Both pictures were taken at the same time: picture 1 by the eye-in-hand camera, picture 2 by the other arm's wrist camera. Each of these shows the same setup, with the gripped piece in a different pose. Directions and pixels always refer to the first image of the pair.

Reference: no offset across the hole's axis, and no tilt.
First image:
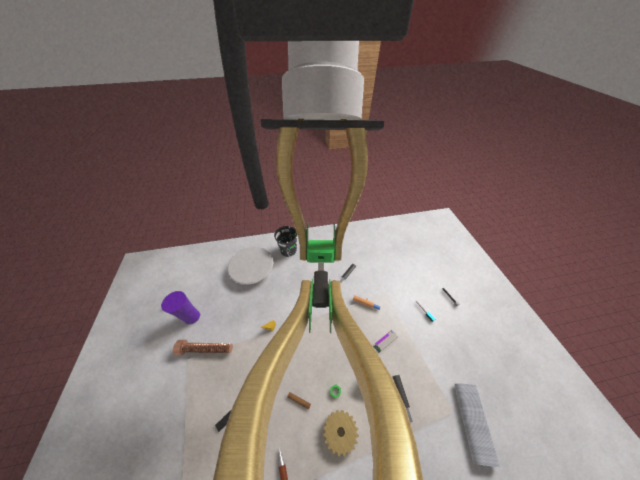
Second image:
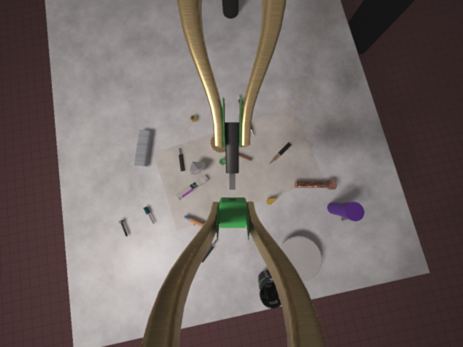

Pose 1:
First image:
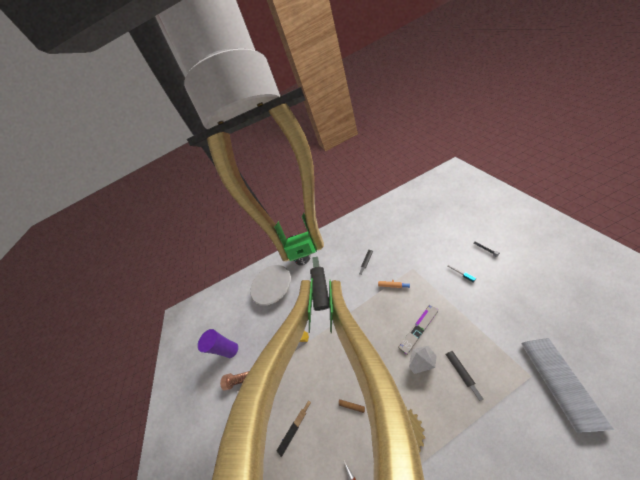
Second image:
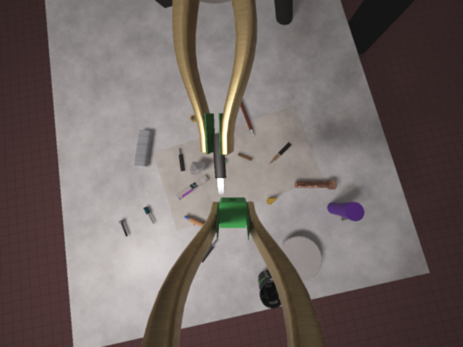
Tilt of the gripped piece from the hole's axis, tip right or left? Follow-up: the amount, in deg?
Left, 8°
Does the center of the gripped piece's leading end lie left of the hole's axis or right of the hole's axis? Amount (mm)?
Right, 15 mm
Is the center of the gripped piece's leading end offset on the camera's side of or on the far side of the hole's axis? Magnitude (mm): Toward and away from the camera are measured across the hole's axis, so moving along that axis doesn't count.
Far side, 3 mm
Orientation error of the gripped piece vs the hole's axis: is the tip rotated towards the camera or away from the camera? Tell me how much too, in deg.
Towards, 8°
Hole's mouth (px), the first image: (300, 251)
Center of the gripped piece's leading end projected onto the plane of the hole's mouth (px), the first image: (315, 257)
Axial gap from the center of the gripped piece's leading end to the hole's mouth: 1 mm

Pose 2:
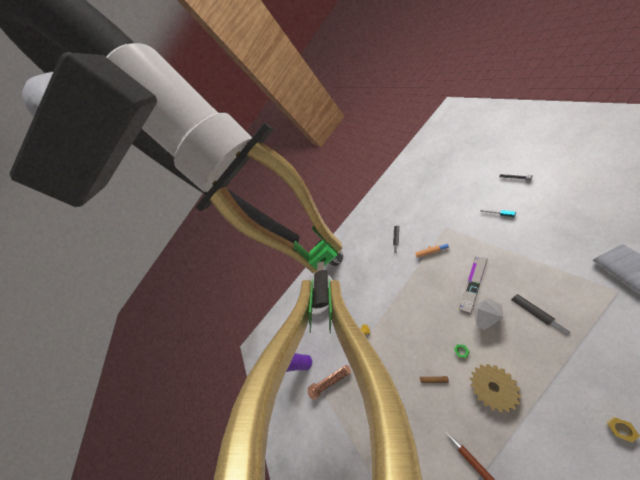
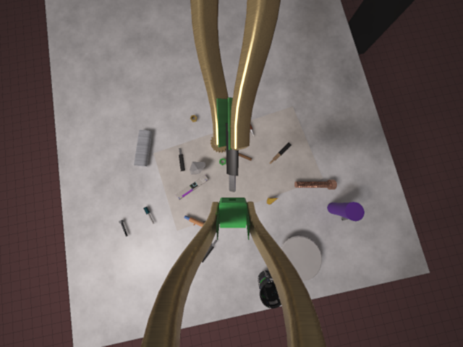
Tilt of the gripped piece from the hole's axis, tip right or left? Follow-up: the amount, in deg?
0°
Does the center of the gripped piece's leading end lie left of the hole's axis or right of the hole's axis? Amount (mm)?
Left, 2 mm
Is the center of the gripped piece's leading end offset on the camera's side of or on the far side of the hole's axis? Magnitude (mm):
Camera's side, 2 mm
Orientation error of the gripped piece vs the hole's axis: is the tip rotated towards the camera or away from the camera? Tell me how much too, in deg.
0°
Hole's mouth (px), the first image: (323, 260)
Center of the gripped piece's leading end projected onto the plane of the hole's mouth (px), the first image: (321, 258)
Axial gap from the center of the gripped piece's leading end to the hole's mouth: 11 mm

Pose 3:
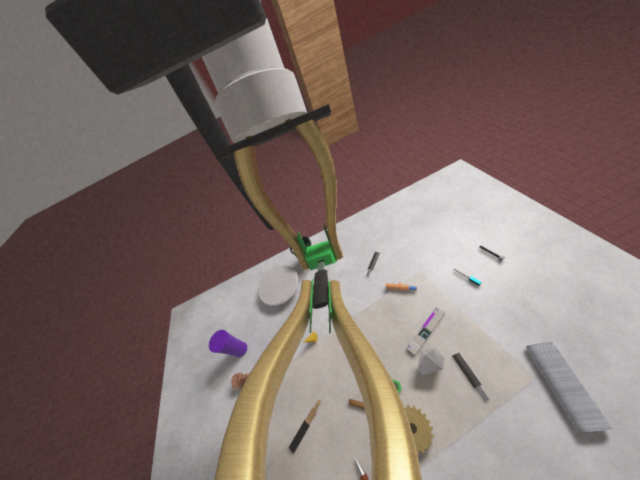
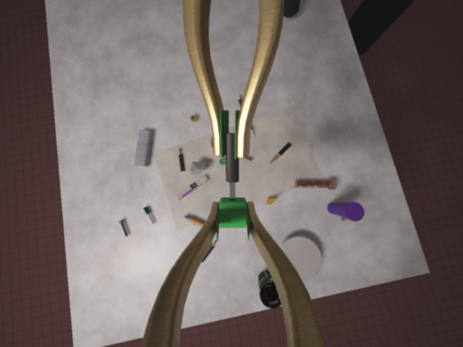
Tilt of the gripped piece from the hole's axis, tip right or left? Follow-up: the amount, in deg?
0°
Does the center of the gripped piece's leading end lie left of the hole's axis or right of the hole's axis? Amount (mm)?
0 mm
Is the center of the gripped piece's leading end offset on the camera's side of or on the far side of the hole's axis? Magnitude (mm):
0 mm
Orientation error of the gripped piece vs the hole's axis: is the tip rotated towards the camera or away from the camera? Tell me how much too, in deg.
0°
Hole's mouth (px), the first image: (321, 261)
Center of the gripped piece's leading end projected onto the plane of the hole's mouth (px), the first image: (321, 262)
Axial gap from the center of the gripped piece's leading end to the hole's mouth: 2 mm

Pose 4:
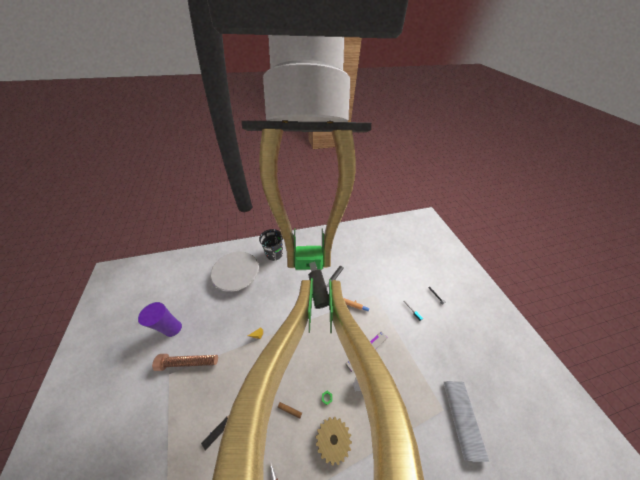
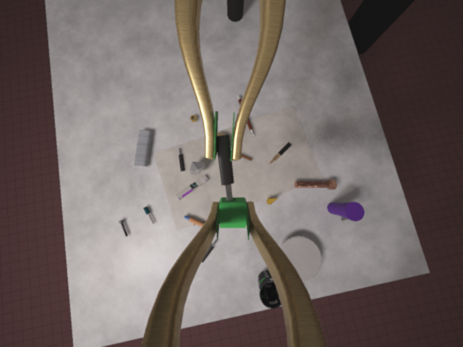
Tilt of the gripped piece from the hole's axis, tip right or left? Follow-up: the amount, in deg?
Left, 5°
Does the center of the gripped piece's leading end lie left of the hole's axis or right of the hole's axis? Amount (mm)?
Right, 3 mm
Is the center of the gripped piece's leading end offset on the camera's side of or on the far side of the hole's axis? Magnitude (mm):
Camera's side, 2 mm
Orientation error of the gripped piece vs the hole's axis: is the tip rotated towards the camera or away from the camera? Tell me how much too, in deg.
0°
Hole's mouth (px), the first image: (309, 265)
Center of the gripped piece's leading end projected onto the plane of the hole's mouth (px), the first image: (312, 262)
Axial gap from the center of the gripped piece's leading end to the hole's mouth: 1 mm

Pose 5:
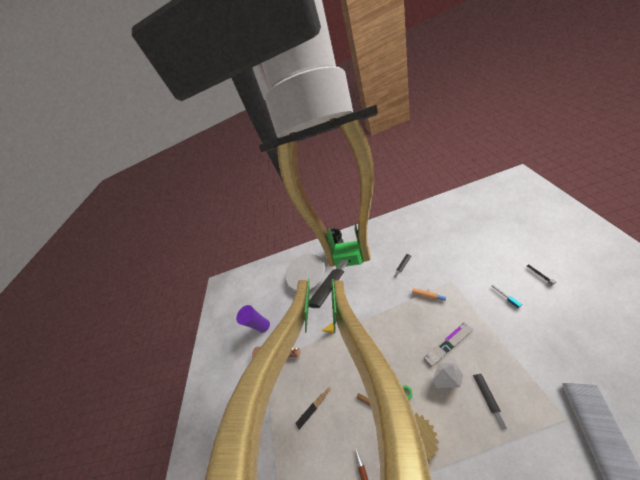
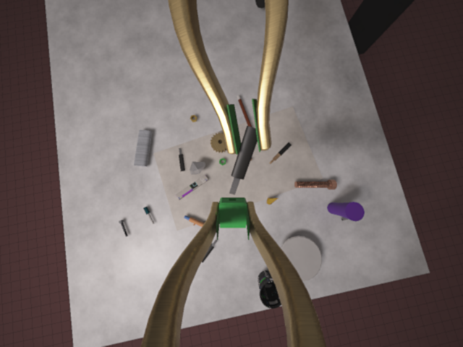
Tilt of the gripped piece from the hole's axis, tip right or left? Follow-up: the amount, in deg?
Right, 16°
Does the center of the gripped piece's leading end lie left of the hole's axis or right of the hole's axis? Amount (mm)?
Left, 2 mm
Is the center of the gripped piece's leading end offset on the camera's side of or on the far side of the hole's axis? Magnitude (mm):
Camera's side, 6 mm
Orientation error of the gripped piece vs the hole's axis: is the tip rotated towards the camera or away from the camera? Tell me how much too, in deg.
Towards, 6°
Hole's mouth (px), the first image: (347, 261)
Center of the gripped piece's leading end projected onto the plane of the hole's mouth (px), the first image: (346, 255)
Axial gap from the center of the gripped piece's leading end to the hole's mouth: 10 mm
